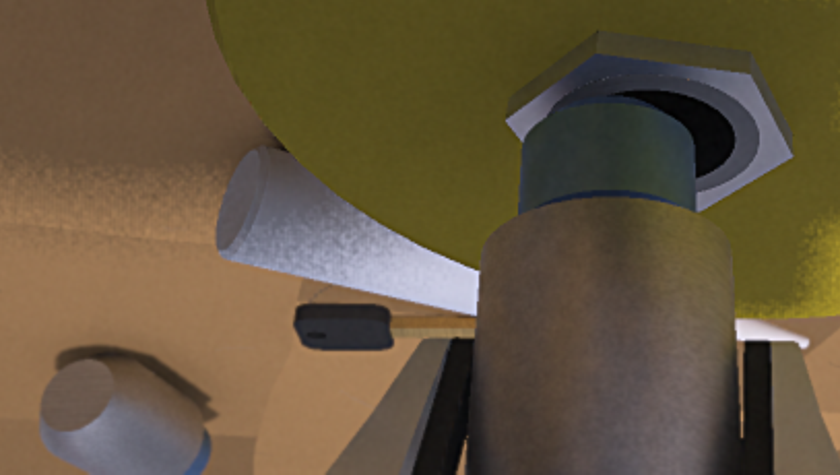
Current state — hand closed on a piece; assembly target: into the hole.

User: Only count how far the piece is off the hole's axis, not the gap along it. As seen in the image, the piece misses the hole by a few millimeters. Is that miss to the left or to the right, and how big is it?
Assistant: To the left, 4.3 mm

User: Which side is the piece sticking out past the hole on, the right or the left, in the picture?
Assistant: left

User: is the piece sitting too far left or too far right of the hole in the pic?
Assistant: too far left

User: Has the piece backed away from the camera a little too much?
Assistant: No

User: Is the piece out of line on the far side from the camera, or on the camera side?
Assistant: On the camera side, 3.4 mm.

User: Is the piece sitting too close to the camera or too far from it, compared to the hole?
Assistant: Too close

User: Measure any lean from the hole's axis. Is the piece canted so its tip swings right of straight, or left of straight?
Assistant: Left

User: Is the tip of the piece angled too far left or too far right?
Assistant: Too far left

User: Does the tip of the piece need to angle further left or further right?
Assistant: Further right

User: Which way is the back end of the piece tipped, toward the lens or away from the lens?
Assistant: Away from the lens

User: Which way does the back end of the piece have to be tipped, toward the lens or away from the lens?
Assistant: Toward the lens
